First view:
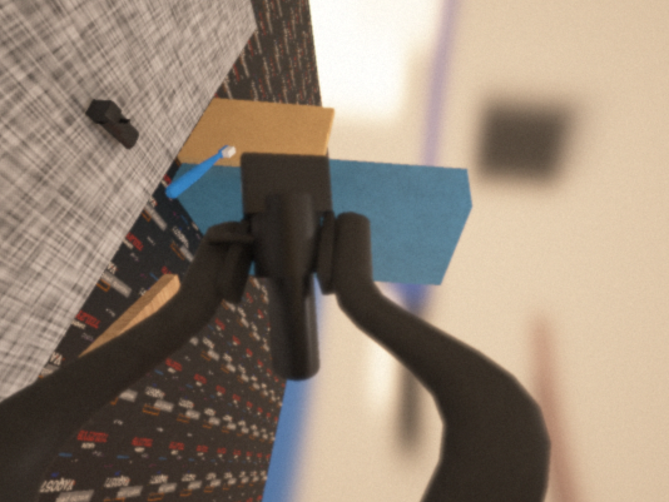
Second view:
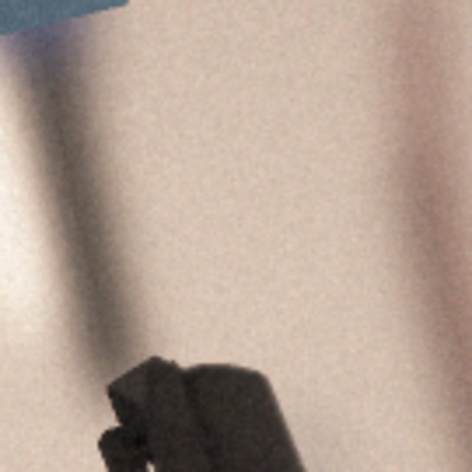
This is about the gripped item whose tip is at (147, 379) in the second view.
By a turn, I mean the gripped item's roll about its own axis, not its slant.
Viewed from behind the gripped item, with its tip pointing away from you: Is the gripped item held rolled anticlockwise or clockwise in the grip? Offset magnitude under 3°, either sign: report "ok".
clockwise

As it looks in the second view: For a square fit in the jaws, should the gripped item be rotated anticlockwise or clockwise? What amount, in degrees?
22° clockwise
